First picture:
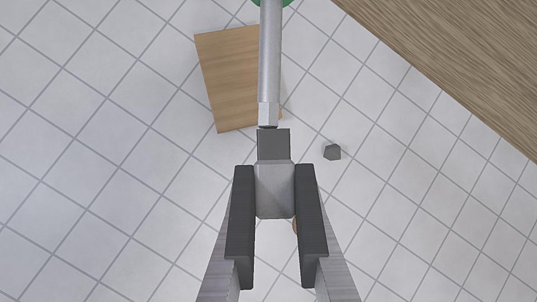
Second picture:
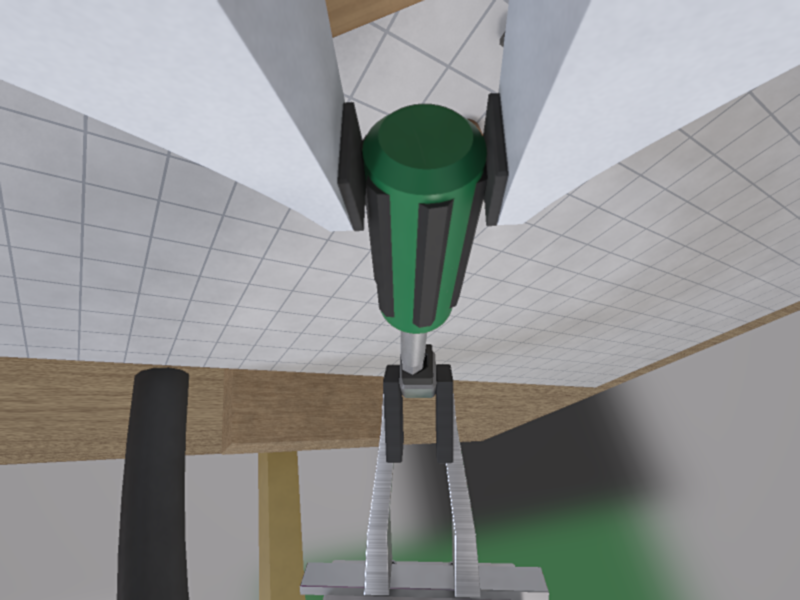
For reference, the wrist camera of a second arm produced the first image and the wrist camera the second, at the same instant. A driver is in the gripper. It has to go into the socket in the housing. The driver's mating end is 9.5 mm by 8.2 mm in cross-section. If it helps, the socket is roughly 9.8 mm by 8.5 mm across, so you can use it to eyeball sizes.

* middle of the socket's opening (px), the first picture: [273, 129]
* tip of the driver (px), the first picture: [267, 128]
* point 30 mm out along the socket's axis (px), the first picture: [271, 56]
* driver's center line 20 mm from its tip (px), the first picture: [269, 80]
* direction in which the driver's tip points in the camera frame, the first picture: [-0.03, 1.00, -0.04]
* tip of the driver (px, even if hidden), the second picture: [411, 364]
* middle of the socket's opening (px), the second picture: [417, 360]
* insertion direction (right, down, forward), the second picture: [0.06, 0.40, 0.91]
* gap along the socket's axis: 0.5 mm
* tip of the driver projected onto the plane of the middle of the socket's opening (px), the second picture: [412, 364]
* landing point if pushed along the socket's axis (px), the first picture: [267, 129]
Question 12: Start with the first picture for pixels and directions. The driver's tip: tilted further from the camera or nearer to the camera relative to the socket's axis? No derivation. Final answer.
nearer
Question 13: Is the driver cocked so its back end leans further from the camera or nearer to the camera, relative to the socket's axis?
further
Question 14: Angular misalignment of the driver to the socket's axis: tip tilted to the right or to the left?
left
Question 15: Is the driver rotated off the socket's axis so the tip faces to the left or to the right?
left
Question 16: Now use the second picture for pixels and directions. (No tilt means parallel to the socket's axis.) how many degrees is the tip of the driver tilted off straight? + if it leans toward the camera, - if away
+4°
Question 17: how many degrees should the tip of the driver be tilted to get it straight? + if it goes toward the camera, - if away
-4°
